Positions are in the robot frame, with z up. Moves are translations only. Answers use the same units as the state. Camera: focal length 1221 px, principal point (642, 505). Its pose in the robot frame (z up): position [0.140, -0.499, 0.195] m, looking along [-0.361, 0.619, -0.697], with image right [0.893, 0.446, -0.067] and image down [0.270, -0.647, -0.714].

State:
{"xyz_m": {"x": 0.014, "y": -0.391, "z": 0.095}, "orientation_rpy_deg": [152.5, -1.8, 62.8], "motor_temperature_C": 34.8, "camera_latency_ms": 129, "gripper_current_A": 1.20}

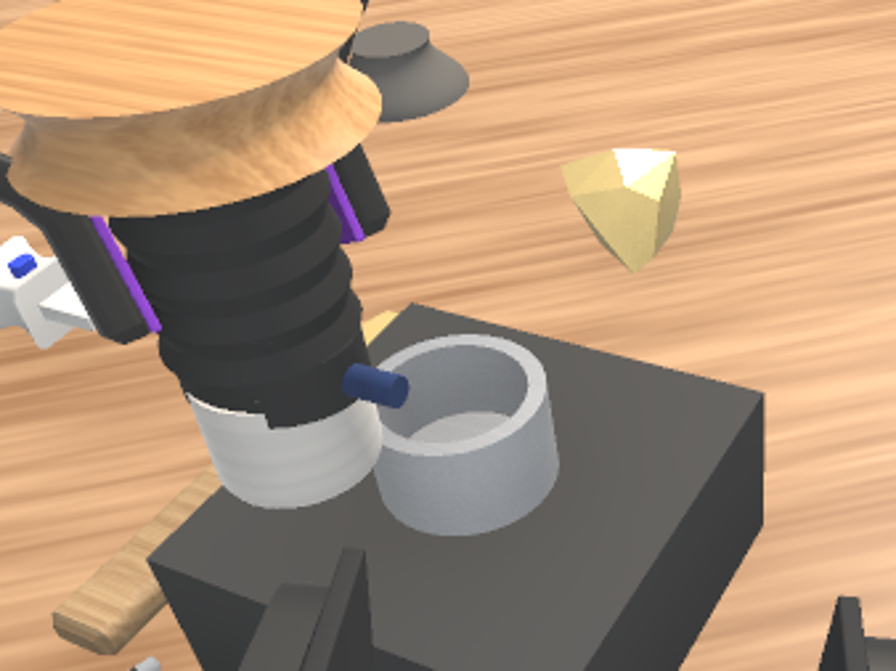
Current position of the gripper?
{"x": 0.014, "y": -0.391, "z": 0.095}
